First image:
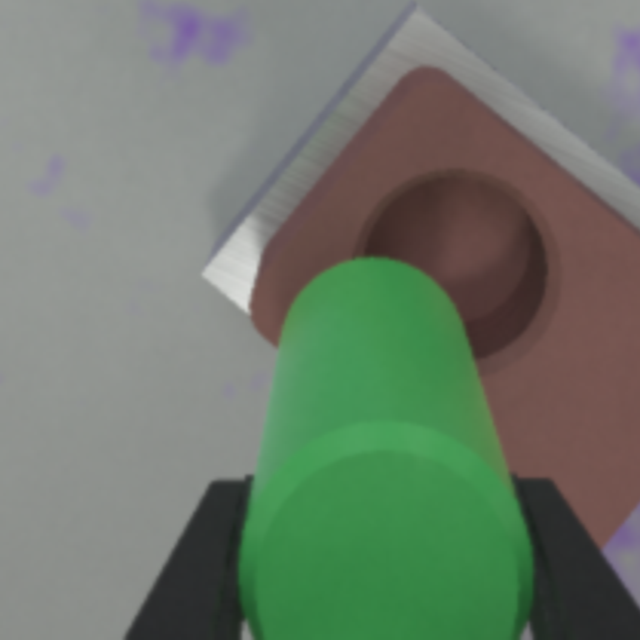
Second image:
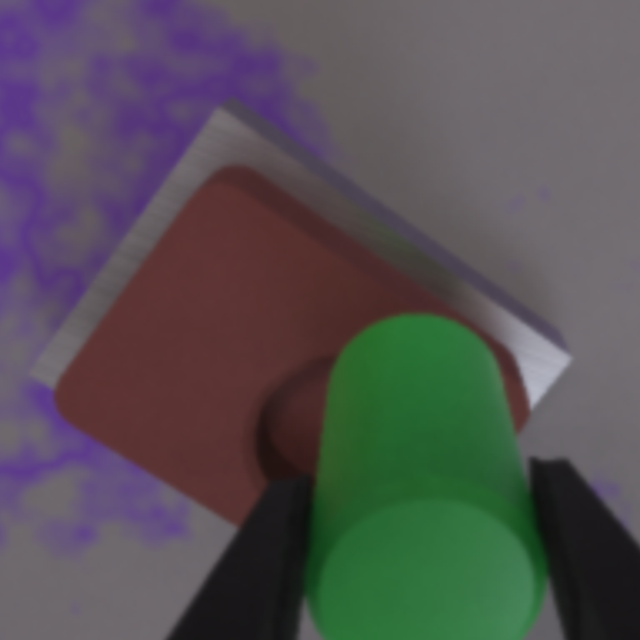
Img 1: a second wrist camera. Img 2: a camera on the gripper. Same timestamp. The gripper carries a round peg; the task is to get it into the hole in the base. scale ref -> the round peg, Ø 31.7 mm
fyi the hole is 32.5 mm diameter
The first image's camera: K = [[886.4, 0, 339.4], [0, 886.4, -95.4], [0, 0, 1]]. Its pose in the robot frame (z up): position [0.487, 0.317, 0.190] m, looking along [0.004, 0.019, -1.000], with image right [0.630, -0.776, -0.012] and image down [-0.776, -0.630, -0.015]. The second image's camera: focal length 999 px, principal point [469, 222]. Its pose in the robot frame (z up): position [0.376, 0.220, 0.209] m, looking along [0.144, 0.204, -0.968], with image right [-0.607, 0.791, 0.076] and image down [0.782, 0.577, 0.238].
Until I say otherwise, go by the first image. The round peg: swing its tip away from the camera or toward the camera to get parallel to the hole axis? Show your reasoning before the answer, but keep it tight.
Tip at [372, 349]
50 mm back along its center line: [383, 537]
If it were straight, that would be at [384, 562]
The difference has a component of 23.6 px toward the camera
At about 8.87 px/mm, that's 23.6 / 8.87 = 2.7 mm
Its back end leans asin(2.7 / 50) = 3° that way, so its tip points away from the camera
Answer: toward
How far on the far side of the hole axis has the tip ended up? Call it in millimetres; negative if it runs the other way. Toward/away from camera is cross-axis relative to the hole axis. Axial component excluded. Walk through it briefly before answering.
The first image: tip at [372, 349], hole at [456, 274]
The second image: tip at [415, 390], hole at [340, 446]
Let g be the gap along the axis, d the offset away from the first image's camera, and s the offset to the right in the first image
s ≈ -16.3 mm
In the first image it looks 7.6 mm out along the axis: 0.38 g + 0.92 d + 0.12 s = 7.6
In the second image it looks -11.2 mm out along the axis: 0.45 g - 0.85 d + 0.28 s = -11.2
Solving: g = 2.7 mm, d = 9.3 mm
Answer: 9.3
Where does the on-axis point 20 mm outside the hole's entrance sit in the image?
[472, 327]
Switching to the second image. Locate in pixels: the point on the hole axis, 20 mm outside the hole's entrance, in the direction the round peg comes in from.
[334, 500]
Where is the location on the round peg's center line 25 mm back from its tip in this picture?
[419, 460]
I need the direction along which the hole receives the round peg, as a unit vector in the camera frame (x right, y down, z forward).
[-0.08, -0.24, 0.97]
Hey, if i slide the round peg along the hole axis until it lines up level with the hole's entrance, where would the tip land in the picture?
[415, 384]
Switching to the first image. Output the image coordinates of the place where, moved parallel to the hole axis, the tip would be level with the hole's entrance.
[372, 341]
